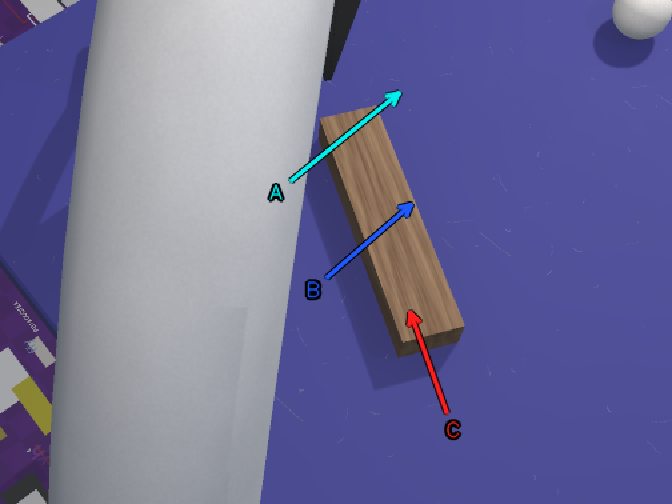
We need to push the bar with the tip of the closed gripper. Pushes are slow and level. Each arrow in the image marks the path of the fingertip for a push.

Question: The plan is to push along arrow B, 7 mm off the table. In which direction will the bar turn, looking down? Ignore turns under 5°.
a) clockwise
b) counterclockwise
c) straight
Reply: c
